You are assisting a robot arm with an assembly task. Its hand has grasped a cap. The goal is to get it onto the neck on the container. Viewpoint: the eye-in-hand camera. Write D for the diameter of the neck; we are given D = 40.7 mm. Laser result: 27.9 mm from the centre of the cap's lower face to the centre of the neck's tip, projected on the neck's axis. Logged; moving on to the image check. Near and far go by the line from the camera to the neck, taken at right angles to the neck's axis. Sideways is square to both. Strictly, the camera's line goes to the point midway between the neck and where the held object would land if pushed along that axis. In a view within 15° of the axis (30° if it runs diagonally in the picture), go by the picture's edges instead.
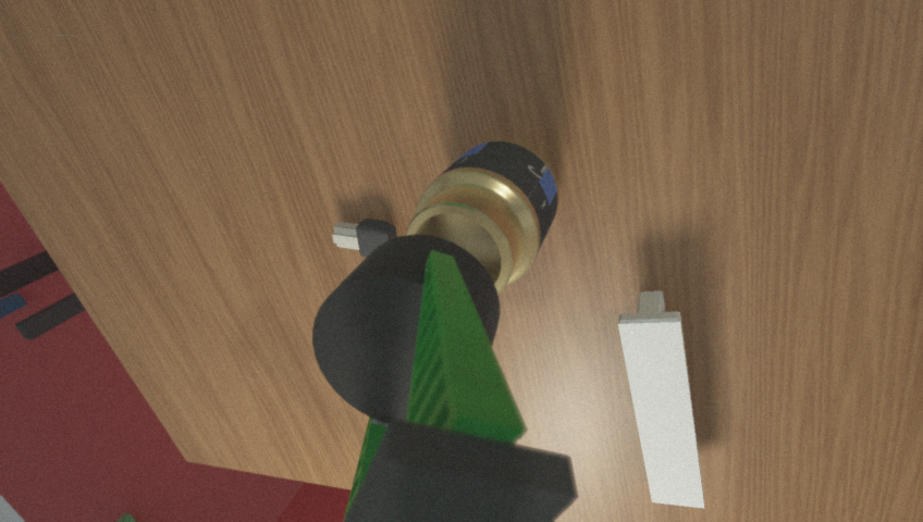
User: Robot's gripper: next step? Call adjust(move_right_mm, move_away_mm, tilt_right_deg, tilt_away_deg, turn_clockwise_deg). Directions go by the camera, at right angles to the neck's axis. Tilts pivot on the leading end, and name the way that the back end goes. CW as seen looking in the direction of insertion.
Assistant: adjust(-1.5, -0.6, -4, 9, 0)

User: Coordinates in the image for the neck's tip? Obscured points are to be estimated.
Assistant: x=455, y=257

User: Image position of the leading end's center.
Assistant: x=426, y=304

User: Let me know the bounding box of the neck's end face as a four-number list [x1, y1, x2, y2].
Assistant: [405, 205, 509, 303]

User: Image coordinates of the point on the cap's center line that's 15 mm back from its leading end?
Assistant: x=411, y=329

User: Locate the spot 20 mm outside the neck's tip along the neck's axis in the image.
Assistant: x=433, y=286

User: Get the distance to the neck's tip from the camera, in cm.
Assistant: 17.3 cm

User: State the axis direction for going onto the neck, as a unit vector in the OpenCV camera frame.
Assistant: [0.35, -0.48, 0.81]

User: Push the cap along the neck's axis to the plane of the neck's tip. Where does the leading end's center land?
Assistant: x=458, y=260

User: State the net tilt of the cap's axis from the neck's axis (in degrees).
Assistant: 10
